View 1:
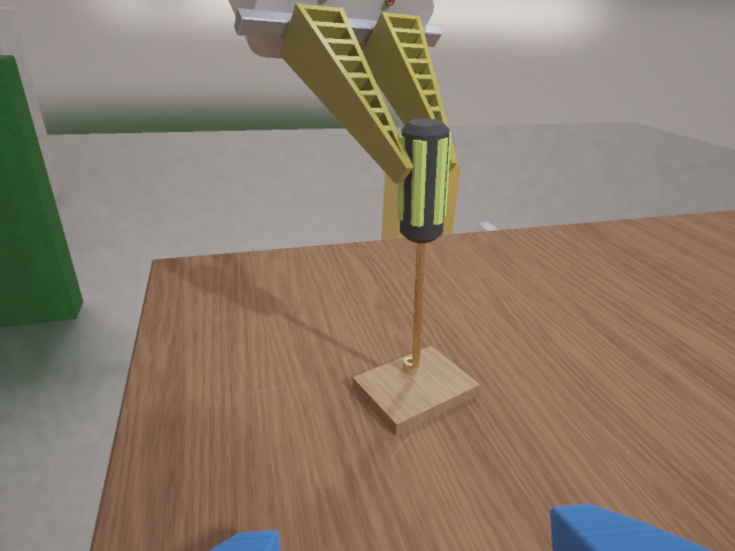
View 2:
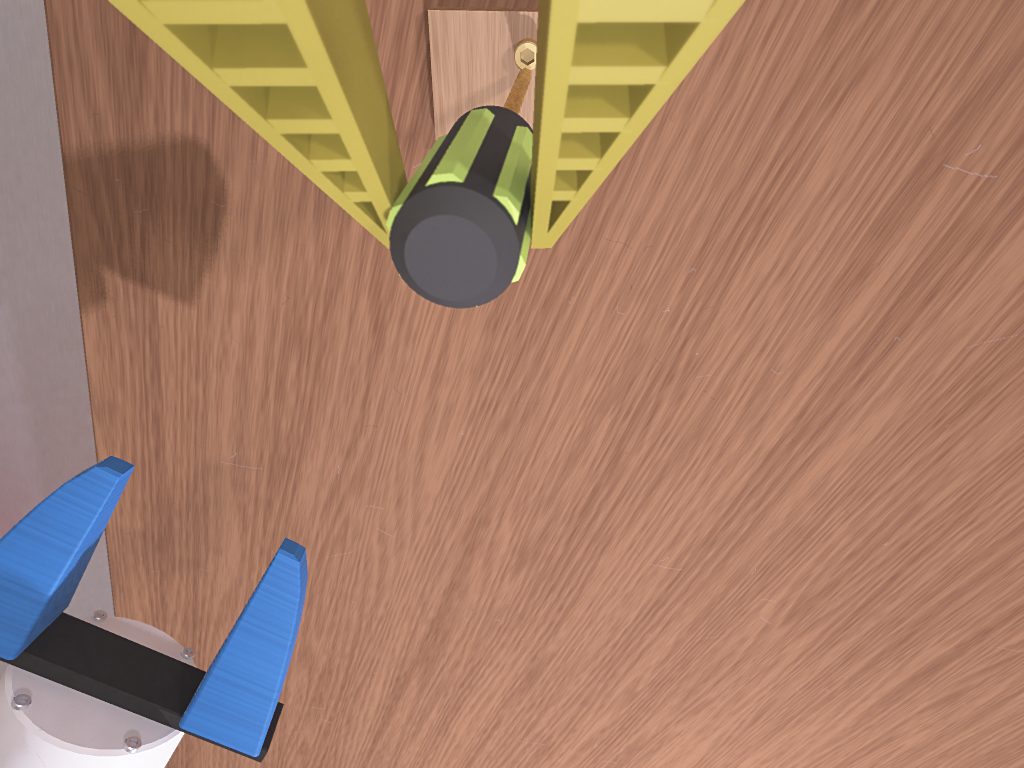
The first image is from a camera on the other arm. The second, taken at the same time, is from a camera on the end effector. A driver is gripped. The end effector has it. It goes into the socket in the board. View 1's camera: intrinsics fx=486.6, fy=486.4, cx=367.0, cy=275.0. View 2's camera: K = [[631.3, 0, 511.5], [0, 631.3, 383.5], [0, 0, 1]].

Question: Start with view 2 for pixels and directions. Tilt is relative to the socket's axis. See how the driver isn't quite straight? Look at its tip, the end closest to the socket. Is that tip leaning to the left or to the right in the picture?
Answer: Right
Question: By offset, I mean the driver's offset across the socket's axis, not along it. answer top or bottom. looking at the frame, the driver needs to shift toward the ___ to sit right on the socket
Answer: top
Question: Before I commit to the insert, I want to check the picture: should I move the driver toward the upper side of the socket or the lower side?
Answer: Move it toward the upper side in the picture.
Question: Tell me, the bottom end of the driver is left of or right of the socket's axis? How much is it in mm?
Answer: left, 0.5 mm
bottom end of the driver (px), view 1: (415, 365)
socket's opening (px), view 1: (410, 361)
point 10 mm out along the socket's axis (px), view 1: (412, 346)
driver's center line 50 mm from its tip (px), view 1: (419, 286)
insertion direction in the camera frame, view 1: [-0.04, 0.88, 0.48]
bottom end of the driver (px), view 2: (525, 74)
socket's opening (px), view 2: (527, 56)
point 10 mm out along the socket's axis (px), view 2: (526, 63)
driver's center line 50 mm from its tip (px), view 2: (508, 117)
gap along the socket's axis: 0.3 mm
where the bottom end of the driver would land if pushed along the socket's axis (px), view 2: (525, 74)
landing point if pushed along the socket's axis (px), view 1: (415, 366)
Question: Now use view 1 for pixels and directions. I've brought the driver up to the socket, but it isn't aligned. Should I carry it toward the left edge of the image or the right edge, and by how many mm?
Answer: The left edge, 2.9 mm
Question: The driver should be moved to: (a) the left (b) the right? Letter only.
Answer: a
